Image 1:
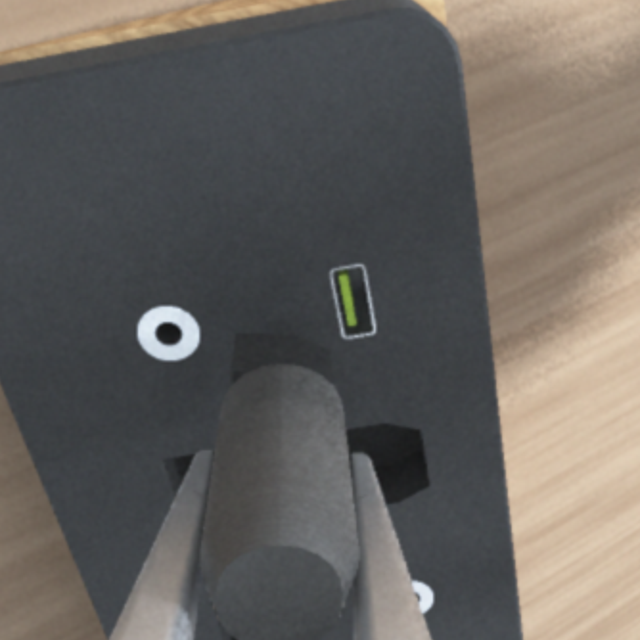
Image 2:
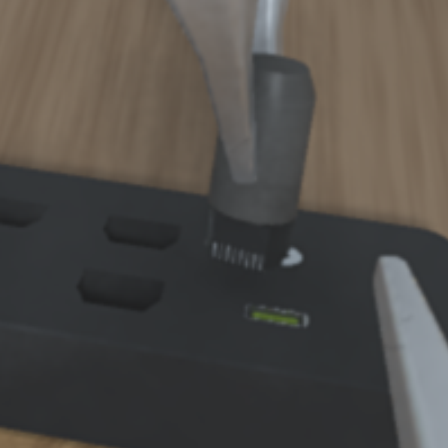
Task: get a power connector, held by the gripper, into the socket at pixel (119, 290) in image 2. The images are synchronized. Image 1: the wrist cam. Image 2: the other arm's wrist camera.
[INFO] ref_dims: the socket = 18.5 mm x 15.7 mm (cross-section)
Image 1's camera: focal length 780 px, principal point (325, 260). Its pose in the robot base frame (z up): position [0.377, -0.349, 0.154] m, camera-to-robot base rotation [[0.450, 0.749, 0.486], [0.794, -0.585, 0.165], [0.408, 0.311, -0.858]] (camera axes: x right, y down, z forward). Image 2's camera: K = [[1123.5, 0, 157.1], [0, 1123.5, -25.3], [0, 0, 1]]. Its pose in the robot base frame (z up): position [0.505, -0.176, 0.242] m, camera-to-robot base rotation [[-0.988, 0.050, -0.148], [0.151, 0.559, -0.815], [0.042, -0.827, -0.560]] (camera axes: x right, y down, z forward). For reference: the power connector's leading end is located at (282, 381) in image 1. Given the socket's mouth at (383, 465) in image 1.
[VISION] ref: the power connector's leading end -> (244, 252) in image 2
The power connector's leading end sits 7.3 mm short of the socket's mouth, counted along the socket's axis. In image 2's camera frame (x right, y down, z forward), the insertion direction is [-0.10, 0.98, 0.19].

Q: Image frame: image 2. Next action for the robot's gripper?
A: Roll the power connector 12 deg counterclockwise, as seen from its back end. Move the power connector 26.7 mm left and 11.8 mm toward the camera. Then push it straight in.
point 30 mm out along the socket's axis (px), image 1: (402, 596)
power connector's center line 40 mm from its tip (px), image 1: (279, 564)
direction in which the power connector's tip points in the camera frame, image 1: [-0.04, -0.38, 0.92]
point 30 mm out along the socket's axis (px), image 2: (133, 161)
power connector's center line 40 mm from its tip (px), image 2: (271, 85)
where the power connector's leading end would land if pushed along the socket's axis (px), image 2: (241, 282)
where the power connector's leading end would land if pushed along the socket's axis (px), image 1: (283, 358)
